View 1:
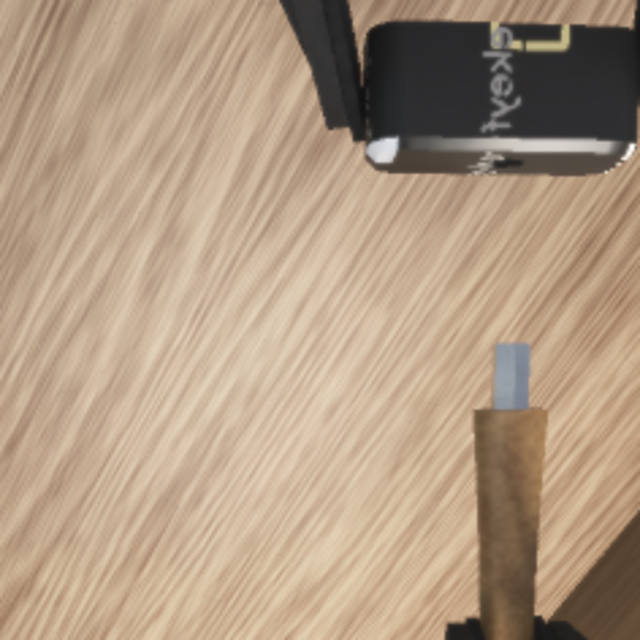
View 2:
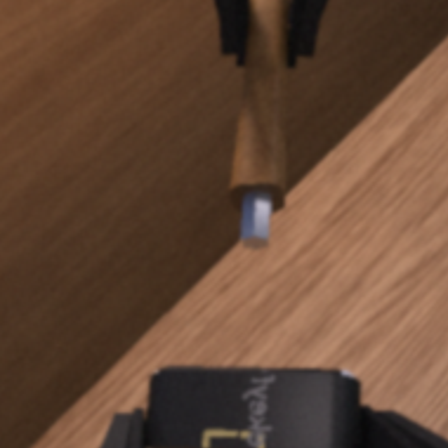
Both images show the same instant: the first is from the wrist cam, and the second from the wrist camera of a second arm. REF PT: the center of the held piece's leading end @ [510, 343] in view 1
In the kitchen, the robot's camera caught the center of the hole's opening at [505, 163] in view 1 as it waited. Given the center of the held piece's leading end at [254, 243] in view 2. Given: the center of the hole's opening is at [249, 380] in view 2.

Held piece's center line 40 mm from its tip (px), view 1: [506, 601]
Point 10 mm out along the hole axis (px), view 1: [504, 234]
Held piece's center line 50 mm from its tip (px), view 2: [268, 28]
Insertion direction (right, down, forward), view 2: [-0.08, 0.96, -0.26]
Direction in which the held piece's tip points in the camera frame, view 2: [-0.08, 0.96, -0.26]
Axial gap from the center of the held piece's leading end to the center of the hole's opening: 26.4 mm
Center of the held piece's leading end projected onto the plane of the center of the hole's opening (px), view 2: [247, 371]
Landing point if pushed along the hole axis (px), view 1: [514, 154]
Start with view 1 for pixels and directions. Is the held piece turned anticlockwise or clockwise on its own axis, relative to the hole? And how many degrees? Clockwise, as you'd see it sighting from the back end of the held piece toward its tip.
Hard to tell from this view: probably between 9° clockwise and 23° anticlockwise. A closer look or another angle would help.
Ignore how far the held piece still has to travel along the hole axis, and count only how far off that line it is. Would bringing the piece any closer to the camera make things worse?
Yes
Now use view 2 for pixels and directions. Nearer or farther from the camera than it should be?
nearer
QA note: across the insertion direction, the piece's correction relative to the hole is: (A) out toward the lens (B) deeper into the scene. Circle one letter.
B
